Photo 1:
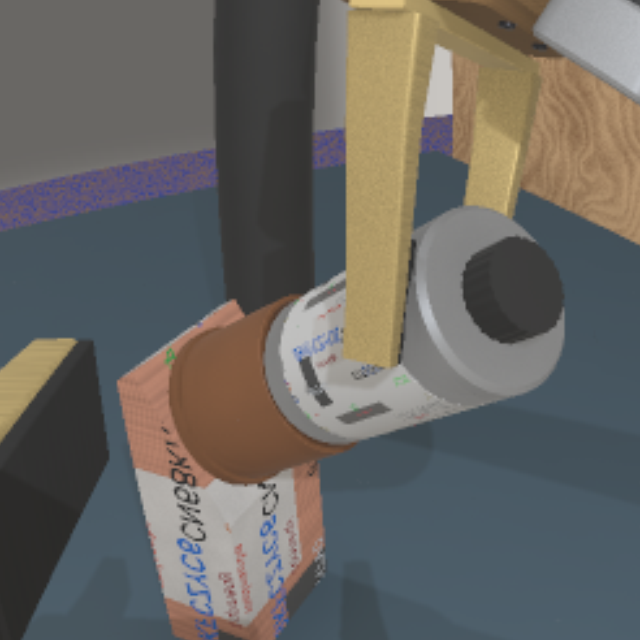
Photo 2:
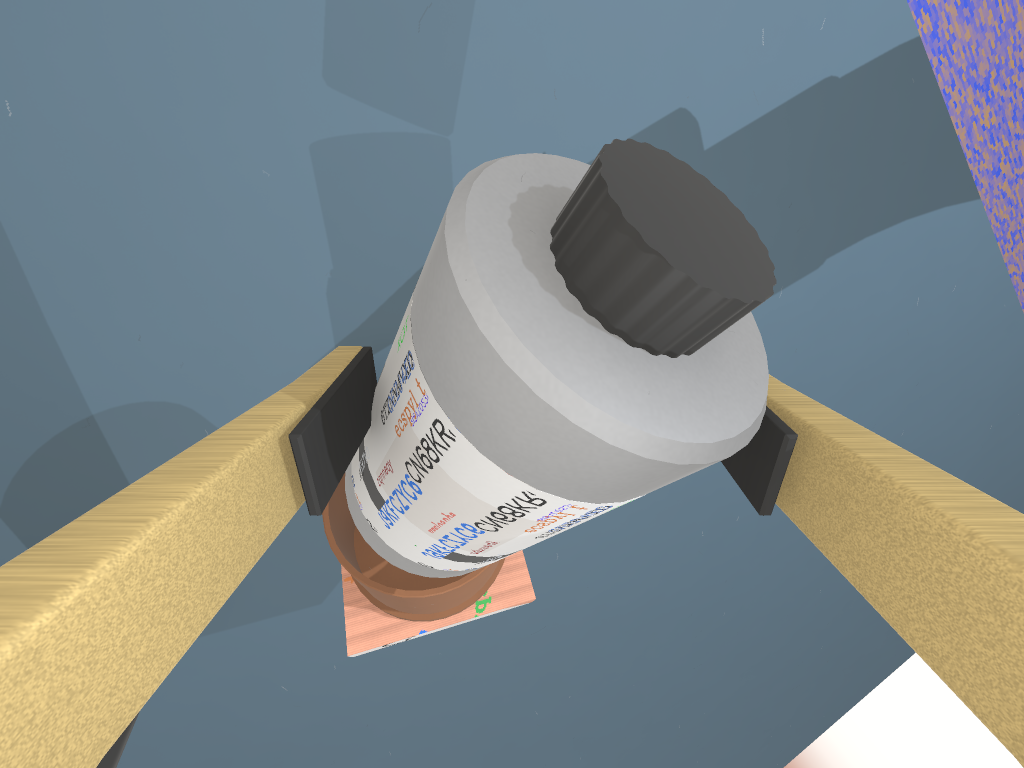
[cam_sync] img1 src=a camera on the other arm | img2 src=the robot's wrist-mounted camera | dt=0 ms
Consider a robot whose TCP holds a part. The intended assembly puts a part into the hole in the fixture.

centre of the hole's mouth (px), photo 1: (319, 372)
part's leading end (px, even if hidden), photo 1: (330, 368)
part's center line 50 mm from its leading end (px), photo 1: (408, 335)
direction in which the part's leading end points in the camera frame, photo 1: [-0.54, 0.18, 0.82]
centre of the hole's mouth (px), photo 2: (424, 491)
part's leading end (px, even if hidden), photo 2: (440, 480)
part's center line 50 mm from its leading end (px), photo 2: (506, 410)
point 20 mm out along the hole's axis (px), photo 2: (420, 468)
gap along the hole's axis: 9.9 mm
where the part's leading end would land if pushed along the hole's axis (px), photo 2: (441, 490)
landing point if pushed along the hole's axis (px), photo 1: (311, 376)

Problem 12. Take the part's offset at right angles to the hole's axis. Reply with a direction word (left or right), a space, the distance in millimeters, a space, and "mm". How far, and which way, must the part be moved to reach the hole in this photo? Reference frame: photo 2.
left 5.6 mm

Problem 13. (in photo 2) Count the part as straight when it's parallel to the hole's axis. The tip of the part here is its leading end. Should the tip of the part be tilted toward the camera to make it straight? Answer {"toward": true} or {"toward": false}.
{"toward": true}

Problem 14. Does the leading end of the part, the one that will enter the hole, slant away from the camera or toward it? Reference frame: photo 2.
away

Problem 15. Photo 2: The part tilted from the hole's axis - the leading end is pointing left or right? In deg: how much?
left, 18.2 degrees

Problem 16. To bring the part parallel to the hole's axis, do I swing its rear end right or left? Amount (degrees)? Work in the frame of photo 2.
left, 18.2 degrees
